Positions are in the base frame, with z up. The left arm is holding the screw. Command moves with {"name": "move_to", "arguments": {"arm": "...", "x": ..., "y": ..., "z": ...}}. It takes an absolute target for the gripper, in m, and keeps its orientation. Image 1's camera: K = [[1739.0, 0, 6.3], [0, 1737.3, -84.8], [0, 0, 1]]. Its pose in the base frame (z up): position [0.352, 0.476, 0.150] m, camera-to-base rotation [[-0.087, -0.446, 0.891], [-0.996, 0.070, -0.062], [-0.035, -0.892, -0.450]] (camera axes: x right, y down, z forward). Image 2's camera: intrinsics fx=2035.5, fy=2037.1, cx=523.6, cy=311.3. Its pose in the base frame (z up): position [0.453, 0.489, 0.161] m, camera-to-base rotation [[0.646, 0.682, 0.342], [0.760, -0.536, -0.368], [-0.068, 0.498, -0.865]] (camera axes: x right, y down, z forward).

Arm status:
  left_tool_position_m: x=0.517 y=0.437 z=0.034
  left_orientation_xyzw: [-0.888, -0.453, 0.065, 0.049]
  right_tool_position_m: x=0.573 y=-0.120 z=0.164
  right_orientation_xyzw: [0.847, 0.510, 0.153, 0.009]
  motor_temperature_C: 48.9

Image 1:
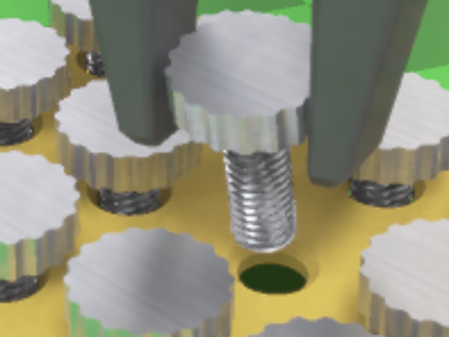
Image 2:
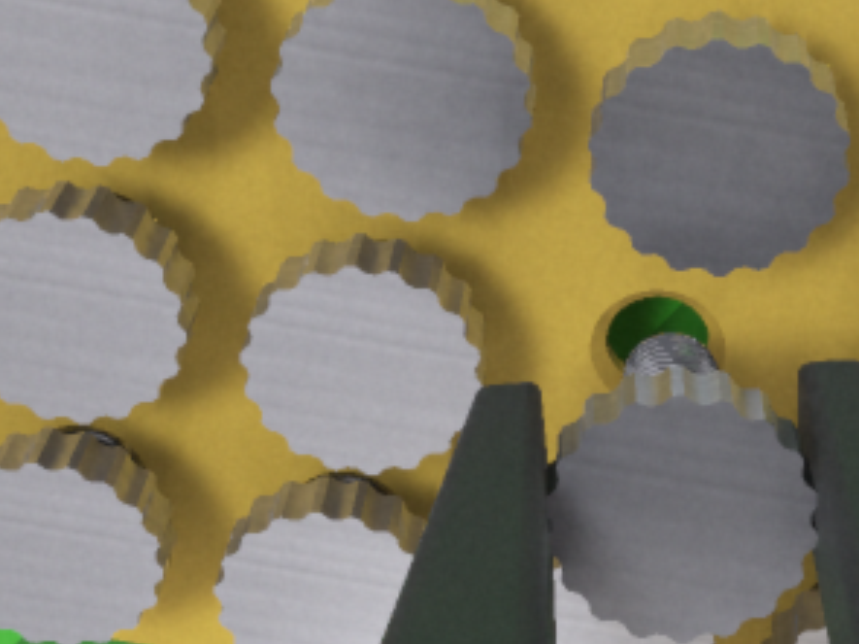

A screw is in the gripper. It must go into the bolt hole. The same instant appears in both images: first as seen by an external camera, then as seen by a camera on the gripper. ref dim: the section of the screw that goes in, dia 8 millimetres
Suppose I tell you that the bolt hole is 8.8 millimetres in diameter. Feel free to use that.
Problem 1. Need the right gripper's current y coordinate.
-0.120 m
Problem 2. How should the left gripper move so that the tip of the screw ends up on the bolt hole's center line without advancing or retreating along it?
{"name": "move_to", "arguments": {"arm": "left", "x": 0.517, "y": 0.436, "z": 0.034}}
